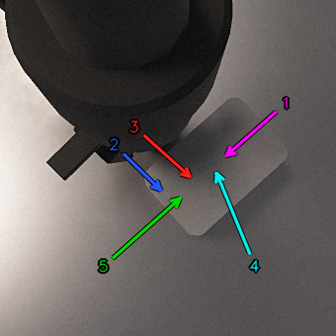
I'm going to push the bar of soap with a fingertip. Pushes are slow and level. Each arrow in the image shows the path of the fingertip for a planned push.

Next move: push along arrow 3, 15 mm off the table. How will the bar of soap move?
It slides, and turns counterclockwise by about 25° (seen from above).
